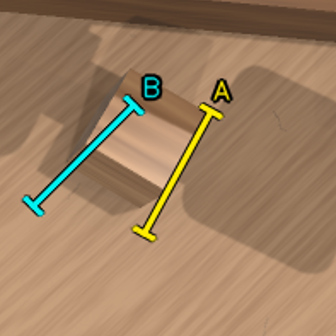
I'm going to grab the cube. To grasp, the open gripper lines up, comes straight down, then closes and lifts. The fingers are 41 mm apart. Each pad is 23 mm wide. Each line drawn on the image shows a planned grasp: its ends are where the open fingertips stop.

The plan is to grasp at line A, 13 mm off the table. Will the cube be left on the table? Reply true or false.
false
